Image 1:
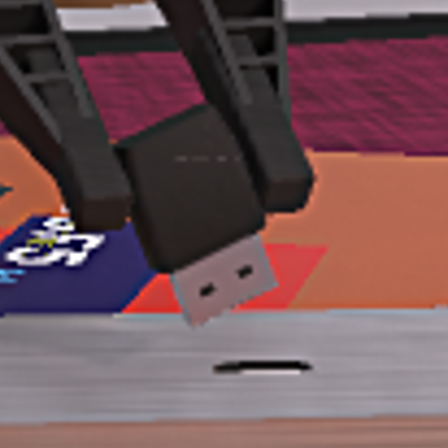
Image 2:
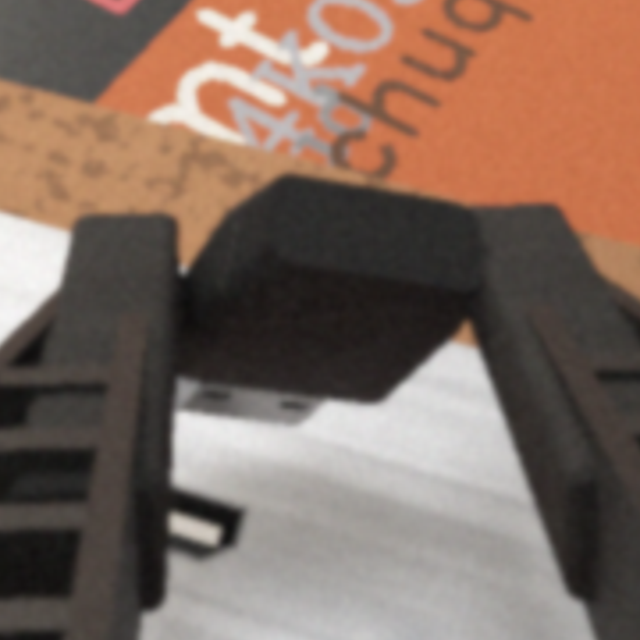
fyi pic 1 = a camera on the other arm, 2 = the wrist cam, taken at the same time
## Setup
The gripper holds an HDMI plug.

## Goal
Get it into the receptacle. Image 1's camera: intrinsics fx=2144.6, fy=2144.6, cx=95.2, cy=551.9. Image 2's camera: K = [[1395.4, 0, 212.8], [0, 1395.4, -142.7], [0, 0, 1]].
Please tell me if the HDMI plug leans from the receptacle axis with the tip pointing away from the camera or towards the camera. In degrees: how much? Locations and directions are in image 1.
1° away

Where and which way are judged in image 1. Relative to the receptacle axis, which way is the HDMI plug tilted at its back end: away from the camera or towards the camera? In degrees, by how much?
1° towards

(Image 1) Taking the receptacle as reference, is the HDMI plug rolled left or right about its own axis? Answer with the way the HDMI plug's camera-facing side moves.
right

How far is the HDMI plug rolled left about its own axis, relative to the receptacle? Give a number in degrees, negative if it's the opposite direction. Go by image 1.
-19

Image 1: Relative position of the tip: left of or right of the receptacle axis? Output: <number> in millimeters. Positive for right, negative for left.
-4.9

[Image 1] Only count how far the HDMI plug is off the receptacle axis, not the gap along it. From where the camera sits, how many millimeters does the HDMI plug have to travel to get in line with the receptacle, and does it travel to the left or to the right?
4.9 mm, to the right

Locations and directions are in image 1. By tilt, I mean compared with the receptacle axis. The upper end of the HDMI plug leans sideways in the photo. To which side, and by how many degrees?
Left, 20°

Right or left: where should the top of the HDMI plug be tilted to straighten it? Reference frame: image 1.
right

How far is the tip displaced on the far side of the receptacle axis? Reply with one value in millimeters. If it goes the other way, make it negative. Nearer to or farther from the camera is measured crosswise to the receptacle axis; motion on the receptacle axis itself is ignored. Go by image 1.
-6.5
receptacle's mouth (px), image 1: (263, 366)
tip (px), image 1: (230, 305)
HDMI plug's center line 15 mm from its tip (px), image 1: (194, 210)
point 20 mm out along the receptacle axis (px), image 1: (265, 235)
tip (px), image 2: (237, 391)
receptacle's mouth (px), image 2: (152, 511)
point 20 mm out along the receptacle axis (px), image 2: (140, 387)
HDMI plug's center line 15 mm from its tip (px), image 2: (306, 313)
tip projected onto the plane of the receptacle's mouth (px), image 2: (237, 461)
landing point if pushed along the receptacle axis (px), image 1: (230, 380)

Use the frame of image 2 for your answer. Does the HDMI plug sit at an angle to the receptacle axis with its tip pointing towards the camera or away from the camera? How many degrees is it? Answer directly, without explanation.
8° away

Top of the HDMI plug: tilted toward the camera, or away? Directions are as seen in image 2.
Toward
